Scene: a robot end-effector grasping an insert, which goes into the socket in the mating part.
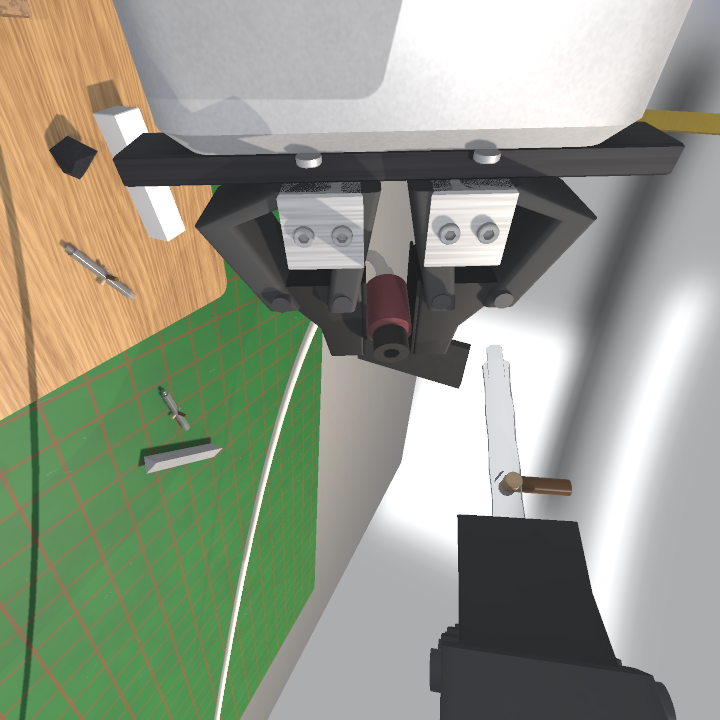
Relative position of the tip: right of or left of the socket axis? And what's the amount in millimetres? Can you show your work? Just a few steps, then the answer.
Tip at [494, 348], socket at [391, 353]
Gap along the axis ≈ 2.5 mm
Pushed straight in, it lands at [492, 340]
Its miss has a component of 101.6 px right
Scale that way ≈ 3.88 px/mm
Offset = 101.6 / 3.88 = 26.2 mm
Answer: Right, 26.2 mm
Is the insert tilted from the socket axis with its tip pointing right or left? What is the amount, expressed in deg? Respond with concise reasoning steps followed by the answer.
Tip at [494, 348]
30 mm back along its center line: [504, 465]
If it were straight, that would be at [523, 464]
The difference has a component of 19.3 px left
At about 4.88 px/mm, that's 19.3 / 4.88 = 4.0 mm
Its rear end leans asin(4.0 / 30) = 8° that way, so its tip points right
Answer: Right, 8 degrees
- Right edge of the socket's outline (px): [399, 352]
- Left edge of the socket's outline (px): [383, 354]
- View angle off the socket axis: 57 degrees
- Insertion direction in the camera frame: [-0.03, -0.85, 0.53]
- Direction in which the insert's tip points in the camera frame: [0.10, -0.86, 0.50]
